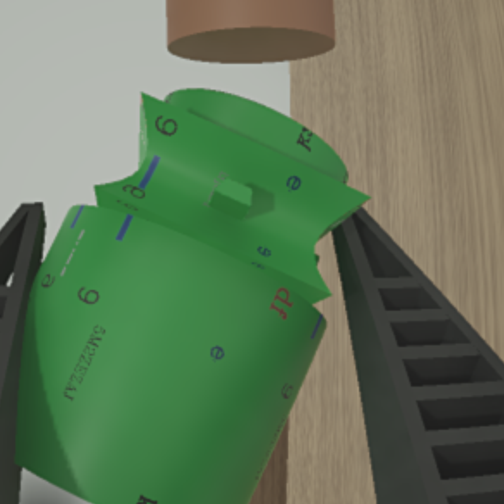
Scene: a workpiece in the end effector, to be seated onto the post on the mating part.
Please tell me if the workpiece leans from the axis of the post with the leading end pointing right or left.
right
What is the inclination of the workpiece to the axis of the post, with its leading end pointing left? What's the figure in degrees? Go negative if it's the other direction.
-24.0
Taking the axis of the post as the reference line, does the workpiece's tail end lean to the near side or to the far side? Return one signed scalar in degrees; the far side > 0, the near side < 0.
-16.2
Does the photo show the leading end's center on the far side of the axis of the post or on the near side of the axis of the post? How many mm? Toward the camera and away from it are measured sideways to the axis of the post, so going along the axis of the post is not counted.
far side, 5 mm
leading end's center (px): (255, 142)
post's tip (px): (251, 47)
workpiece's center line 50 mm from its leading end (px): (108, 460)
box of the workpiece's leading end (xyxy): [164, 87, 348, 190]
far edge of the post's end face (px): (252, 63)
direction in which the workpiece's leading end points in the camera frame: [0.42, -0.89, 0.19]
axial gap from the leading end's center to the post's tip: 13 mm
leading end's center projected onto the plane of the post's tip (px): (252, 55)
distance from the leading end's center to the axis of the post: 5 mm
